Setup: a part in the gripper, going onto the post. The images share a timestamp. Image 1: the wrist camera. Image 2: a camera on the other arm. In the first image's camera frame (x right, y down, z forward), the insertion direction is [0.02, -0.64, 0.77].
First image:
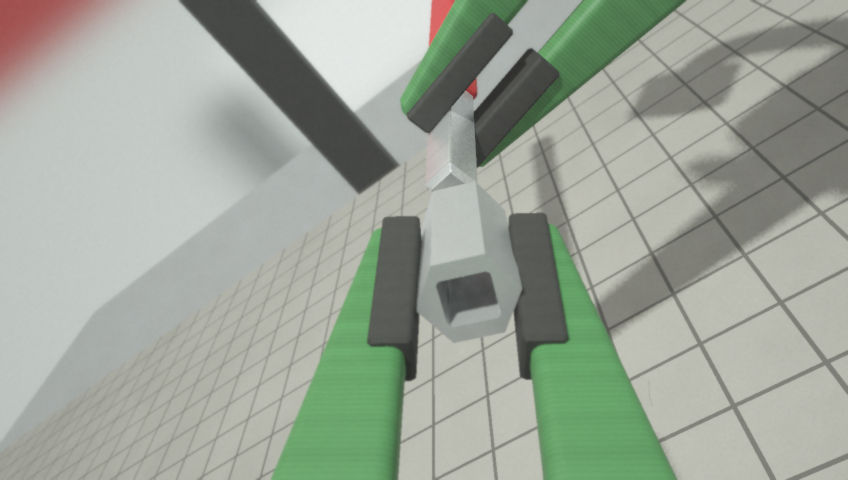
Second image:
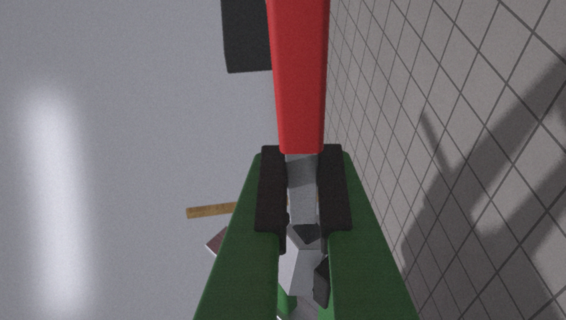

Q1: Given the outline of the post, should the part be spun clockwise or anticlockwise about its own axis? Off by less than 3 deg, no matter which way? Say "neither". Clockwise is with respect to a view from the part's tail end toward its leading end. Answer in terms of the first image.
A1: anticlockwise

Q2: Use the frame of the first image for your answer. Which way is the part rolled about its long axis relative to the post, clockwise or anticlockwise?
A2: clockwise

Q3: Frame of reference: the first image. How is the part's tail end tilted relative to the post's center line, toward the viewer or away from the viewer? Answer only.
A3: toward

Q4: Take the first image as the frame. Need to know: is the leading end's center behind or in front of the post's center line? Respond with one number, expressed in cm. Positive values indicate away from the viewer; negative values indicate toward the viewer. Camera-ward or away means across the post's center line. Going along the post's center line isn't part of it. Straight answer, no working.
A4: 0.04
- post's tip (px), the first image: (451, 188)
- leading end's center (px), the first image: (462, 219)
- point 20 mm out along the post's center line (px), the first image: (451, 273)
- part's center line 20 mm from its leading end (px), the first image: (467, 285)
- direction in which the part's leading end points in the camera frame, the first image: [0.01, -0.43, 0.90]
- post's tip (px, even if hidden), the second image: (302, 214)
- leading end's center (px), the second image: (309, 230)
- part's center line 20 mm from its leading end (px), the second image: (299, 271)
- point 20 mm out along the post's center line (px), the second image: (303, 247)
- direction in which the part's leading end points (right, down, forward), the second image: [0.12, -0.72, -0.68]
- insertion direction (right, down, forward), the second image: [-0.04, -0.58, -0.81]
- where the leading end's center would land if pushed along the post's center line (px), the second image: (309, 217)
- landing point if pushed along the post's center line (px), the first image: (462, 190)

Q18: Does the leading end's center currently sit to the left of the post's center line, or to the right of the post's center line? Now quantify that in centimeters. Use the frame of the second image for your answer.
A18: right, 0.16 cm

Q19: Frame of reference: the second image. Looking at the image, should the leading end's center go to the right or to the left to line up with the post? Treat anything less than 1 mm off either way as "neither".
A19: left

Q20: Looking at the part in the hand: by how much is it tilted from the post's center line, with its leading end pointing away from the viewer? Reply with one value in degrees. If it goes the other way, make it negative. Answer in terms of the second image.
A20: 11

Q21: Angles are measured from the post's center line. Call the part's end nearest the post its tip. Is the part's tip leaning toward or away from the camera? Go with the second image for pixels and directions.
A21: It's leaning away from the camera.

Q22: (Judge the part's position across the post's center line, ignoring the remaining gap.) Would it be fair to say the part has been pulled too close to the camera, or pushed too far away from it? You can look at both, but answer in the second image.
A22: pulled

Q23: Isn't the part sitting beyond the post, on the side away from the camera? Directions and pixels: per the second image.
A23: No
